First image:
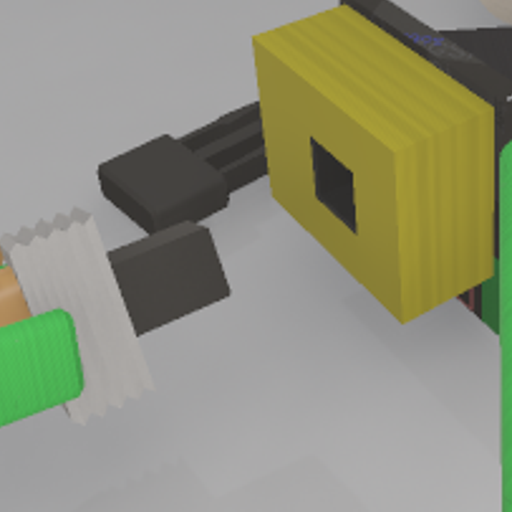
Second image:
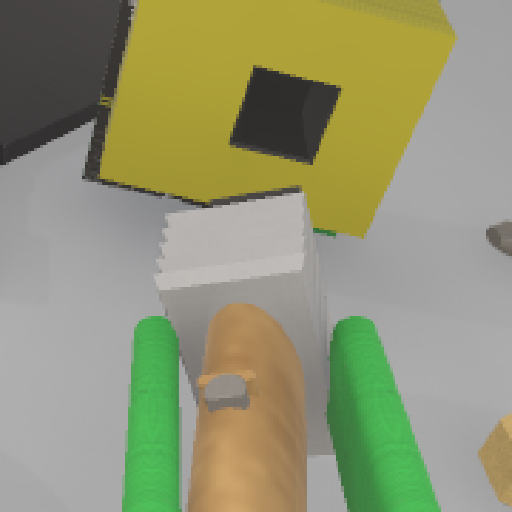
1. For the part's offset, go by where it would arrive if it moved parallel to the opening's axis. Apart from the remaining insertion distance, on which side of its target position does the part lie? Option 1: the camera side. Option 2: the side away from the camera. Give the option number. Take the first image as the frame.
2
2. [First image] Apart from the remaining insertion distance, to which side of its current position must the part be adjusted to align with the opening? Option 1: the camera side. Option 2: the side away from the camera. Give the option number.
1
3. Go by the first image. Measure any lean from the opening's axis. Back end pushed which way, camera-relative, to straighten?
Toward the camera.
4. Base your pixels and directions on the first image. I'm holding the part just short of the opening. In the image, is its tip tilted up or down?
Down
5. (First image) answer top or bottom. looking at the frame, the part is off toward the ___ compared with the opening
bottom
